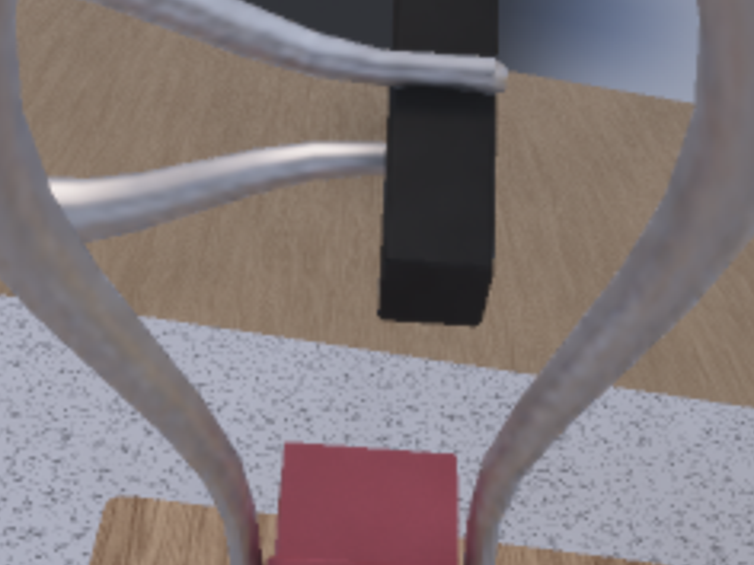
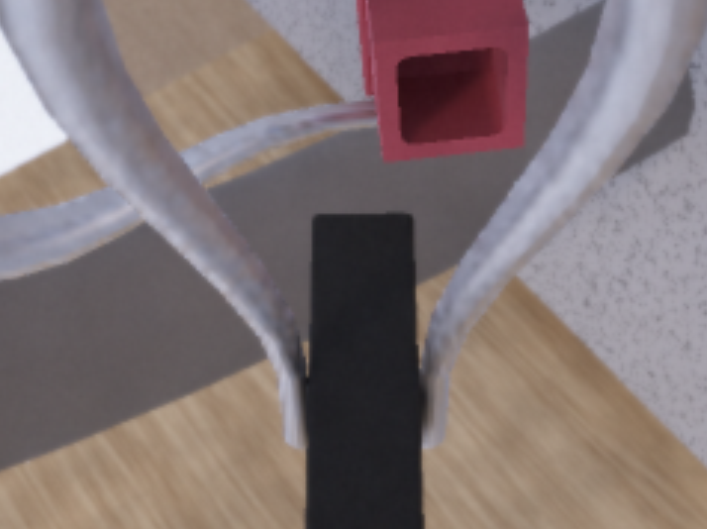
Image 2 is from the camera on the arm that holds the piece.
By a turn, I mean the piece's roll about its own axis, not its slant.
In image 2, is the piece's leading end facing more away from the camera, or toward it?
away

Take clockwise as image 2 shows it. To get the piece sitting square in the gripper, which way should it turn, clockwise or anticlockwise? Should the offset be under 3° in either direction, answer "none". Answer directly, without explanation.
none
